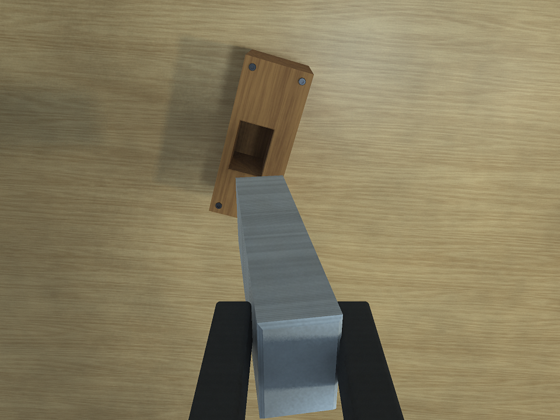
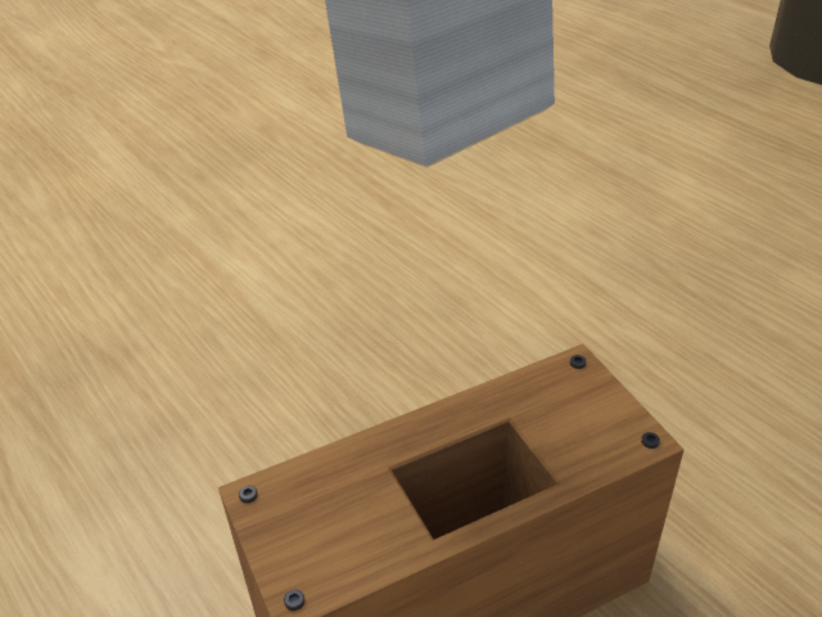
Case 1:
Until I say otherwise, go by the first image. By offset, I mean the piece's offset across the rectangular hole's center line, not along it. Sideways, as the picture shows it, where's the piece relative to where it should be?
Too far right
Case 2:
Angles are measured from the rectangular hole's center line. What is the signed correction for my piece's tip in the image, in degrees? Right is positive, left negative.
9°
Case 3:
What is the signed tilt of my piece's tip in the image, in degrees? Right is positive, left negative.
-9°
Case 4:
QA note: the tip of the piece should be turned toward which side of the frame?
Right
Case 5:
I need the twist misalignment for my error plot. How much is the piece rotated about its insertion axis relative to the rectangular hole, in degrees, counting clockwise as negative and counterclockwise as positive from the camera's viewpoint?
16°
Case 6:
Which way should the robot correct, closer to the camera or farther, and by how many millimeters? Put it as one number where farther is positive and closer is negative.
-1 mm
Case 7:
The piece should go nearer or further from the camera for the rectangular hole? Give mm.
Nearer, 1 mm.
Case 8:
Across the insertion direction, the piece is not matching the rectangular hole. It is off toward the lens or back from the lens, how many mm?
Back from the lens, 1 mm.
